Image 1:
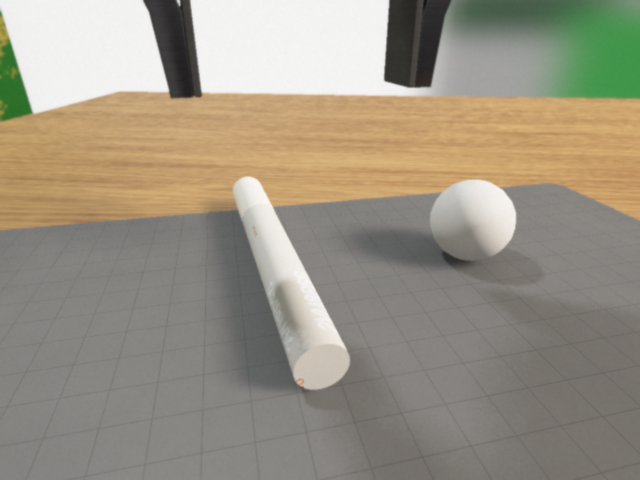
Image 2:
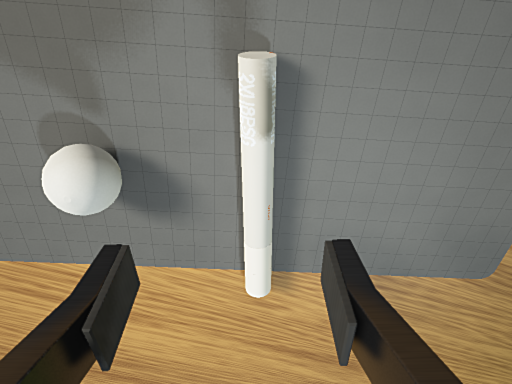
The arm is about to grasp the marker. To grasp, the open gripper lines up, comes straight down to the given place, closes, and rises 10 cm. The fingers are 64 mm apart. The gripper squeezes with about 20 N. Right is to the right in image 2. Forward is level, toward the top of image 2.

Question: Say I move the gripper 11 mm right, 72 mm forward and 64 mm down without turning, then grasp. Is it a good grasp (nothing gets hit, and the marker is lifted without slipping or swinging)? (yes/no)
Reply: no

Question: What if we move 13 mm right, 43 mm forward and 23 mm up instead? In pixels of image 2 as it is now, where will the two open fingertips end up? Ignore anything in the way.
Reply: (125, 196) and (420, 190)

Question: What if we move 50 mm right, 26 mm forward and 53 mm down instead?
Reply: (275, 133) and (422, 130)

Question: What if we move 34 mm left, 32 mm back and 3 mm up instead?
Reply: (59, 330) and (225, 327)
